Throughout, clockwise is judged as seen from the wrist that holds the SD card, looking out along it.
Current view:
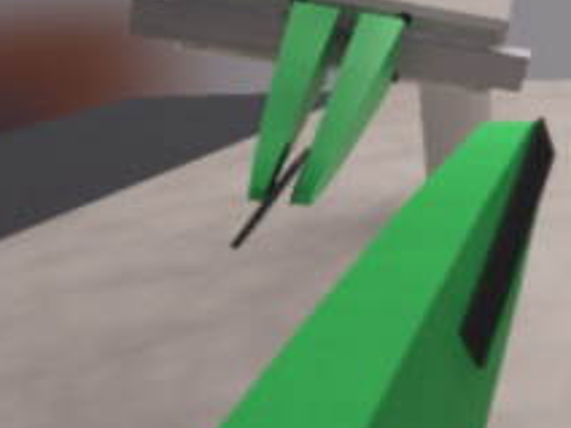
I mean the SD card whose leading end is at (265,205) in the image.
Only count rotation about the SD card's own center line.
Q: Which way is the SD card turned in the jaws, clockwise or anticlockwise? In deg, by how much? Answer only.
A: 21 deg anticlockwise
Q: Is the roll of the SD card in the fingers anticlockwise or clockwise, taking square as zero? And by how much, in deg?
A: 21 deg anticlockwise
